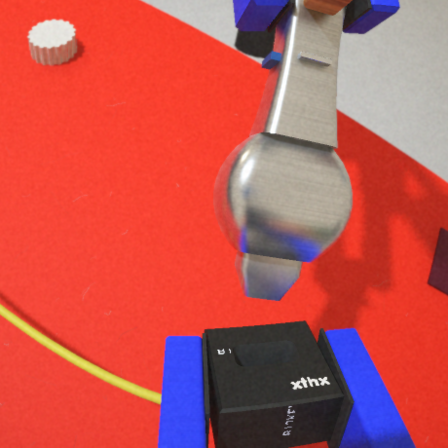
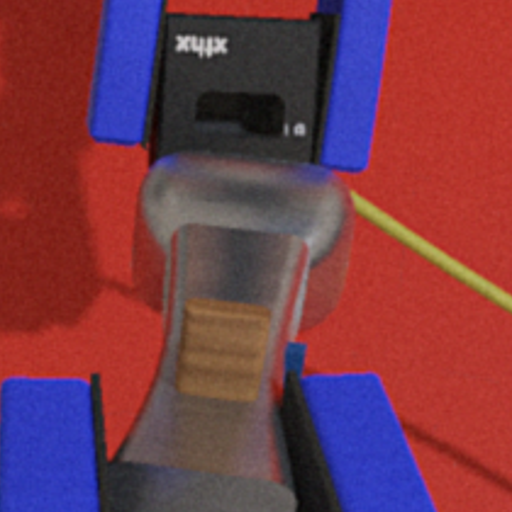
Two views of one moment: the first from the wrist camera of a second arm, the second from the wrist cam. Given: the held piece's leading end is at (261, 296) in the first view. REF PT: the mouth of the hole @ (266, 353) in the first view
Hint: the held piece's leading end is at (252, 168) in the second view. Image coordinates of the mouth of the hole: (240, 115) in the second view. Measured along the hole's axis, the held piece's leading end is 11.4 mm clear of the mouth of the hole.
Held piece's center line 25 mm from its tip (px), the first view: (283, 189)
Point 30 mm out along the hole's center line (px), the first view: (278, 237)
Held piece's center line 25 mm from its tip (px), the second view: (241, 246)
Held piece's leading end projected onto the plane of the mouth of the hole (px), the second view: (240, 158)
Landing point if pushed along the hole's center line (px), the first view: (257, 335)

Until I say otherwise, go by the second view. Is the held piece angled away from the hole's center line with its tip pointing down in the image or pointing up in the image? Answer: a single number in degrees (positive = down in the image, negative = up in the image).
-16

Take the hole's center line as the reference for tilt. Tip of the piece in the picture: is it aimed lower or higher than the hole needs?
higher

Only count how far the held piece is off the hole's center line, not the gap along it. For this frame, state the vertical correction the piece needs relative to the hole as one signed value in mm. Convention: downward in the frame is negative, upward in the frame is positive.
+7 mm

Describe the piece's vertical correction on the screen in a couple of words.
Move it up

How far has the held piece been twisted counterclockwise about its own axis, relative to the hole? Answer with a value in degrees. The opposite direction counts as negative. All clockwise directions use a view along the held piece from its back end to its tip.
-1

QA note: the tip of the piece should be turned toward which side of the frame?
Left

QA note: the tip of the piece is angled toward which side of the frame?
Right
